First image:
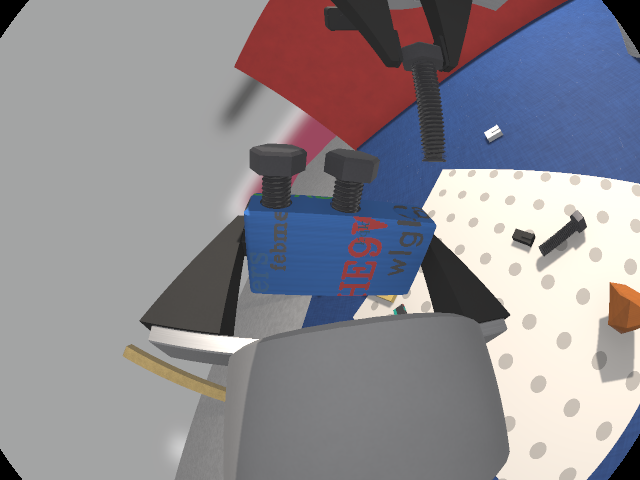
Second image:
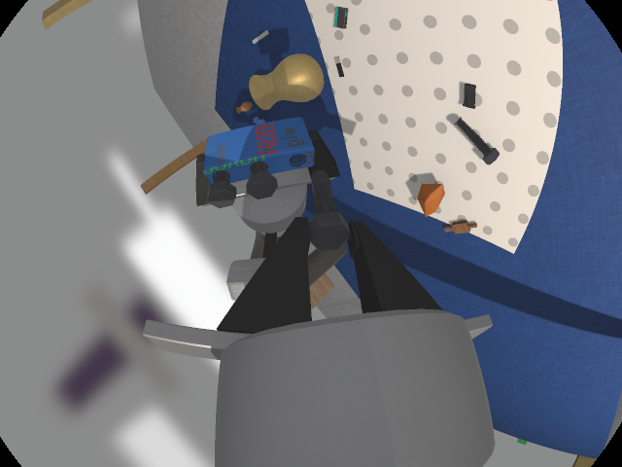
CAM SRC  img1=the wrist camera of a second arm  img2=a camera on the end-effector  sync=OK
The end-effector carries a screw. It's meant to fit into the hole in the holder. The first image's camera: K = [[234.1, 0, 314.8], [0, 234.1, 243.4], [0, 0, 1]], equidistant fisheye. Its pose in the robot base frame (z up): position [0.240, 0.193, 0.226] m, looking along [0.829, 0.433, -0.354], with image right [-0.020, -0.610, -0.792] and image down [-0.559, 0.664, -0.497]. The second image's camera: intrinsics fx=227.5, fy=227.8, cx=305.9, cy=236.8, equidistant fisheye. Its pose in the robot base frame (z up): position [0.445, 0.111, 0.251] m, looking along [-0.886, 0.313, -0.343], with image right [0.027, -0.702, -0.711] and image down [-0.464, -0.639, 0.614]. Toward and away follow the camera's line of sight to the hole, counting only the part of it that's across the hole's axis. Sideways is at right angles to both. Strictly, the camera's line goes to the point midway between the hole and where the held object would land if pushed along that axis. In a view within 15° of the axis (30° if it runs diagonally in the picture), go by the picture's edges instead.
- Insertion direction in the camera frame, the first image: [-0.10, 0.83, 0.56]
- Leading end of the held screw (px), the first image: (434, 161)
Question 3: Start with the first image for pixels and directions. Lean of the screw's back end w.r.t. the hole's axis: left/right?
Left
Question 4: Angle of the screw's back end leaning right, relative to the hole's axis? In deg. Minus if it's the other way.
-16.9
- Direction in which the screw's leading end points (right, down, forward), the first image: [0.09, 0.95, 0.31]
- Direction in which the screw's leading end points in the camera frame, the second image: [-0.04, -0.73, 0.69]
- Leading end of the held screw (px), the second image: (319, 177)
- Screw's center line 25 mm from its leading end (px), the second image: (323, 200)
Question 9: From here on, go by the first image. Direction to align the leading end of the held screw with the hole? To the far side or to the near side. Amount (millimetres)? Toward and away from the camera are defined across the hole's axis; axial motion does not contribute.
9 mm to the near side
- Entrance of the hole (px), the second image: (297, 160)
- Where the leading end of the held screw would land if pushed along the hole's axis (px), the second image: (311, 153)
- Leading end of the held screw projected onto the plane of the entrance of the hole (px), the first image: (420, 209)
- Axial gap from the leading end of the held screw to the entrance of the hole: 24 mm
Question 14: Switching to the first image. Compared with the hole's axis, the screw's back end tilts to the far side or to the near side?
Far side
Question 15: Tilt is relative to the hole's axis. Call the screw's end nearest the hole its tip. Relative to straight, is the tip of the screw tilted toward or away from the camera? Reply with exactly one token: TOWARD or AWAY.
TOWARD
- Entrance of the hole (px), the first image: (406, 211)
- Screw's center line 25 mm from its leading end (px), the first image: (429, 107)
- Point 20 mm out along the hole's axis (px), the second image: (303, 180)
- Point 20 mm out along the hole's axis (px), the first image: (417, 169)
